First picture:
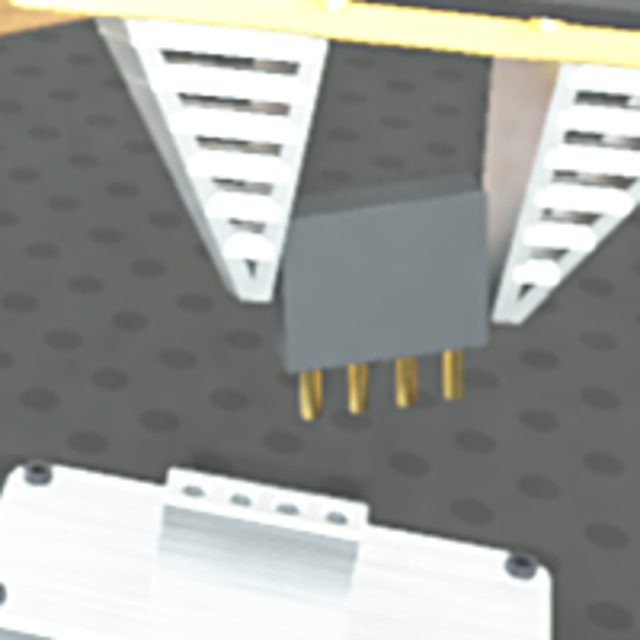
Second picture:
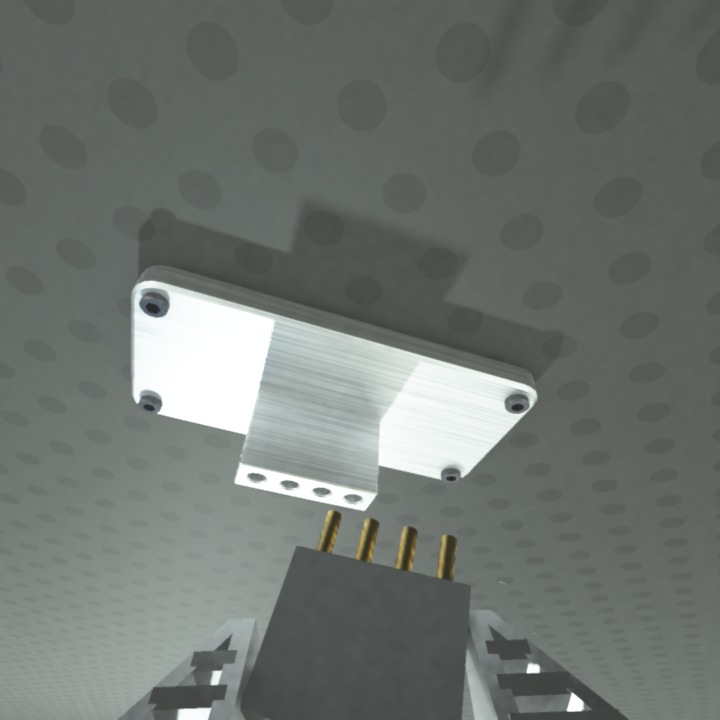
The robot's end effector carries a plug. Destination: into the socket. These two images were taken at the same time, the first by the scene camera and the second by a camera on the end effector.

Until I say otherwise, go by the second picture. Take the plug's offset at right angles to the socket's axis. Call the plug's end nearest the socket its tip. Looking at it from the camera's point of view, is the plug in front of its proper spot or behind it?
front

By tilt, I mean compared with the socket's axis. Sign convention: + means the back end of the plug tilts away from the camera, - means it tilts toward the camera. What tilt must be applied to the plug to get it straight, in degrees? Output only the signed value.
+5

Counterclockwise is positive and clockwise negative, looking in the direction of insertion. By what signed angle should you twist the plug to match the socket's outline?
-19°

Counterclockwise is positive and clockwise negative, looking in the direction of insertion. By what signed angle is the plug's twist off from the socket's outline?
+19°

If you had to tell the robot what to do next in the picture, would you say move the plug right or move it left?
I'd say move it left.

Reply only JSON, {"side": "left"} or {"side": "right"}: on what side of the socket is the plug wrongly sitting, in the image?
{"side": "right"}

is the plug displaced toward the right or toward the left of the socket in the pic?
toward the right

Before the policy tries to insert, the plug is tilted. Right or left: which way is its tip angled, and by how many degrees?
Right, 10 degrees

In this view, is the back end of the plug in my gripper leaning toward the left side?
Yes

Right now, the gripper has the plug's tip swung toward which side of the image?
Right
